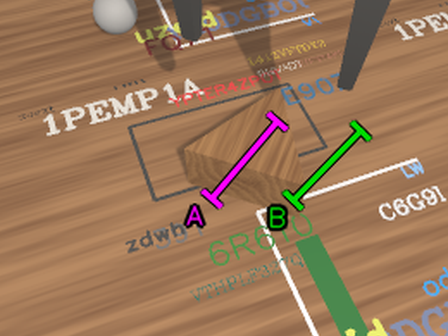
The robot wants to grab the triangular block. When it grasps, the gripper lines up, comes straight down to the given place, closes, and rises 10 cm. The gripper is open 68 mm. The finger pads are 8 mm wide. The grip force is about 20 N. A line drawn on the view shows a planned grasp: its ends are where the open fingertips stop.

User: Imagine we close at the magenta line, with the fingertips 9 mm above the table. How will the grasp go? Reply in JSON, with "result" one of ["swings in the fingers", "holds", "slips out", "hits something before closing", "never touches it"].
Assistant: {"result": "hits something before closing"}
